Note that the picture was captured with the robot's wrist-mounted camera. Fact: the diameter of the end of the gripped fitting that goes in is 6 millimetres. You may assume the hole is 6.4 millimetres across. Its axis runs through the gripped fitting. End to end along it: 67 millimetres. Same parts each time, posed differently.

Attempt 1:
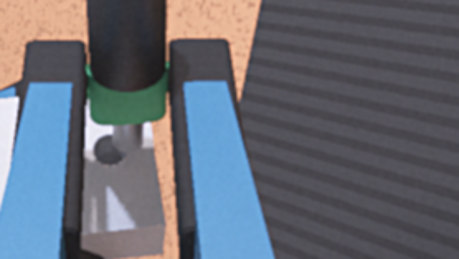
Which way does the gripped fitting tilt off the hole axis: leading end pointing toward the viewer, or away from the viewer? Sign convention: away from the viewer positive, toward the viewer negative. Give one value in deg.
-18
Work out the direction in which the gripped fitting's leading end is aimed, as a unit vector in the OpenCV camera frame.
[0.03, 0.79, 0.61]

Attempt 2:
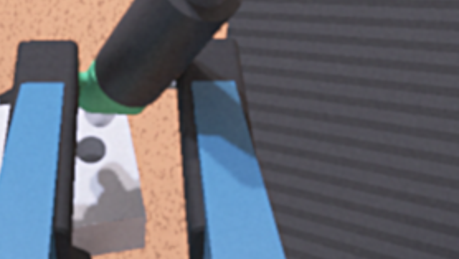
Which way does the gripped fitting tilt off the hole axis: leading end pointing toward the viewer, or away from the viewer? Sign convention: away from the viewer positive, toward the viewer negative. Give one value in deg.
7
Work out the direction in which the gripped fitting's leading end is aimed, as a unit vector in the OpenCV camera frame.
[-0.30, 0.48, 0.82]

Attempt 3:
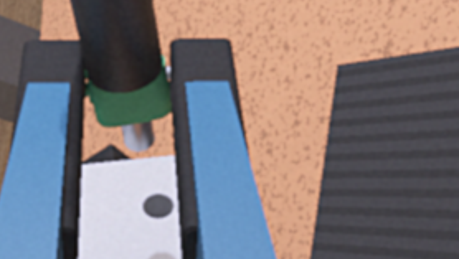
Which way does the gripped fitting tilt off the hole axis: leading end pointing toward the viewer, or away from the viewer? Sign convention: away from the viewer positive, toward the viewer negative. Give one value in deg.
0
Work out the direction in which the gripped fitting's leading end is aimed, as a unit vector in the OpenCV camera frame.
[0.17, 0.77, 0.61]

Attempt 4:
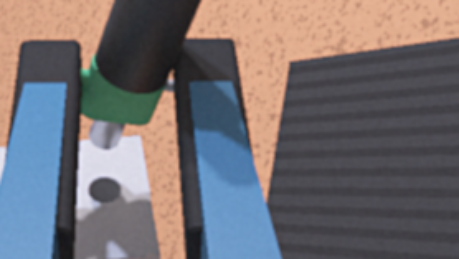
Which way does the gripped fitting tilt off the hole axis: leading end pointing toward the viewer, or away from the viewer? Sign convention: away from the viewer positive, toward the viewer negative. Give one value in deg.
1
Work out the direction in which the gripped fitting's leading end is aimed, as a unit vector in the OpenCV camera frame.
[-0.26, 0.75, 0.60]

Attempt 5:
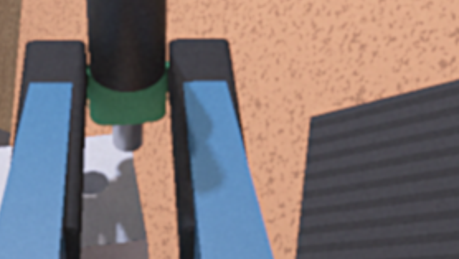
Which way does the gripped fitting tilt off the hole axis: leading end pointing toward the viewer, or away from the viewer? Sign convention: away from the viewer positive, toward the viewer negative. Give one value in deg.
7
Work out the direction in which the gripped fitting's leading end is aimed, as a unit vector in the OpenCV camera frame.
[0.03, 0.79, 0.61]
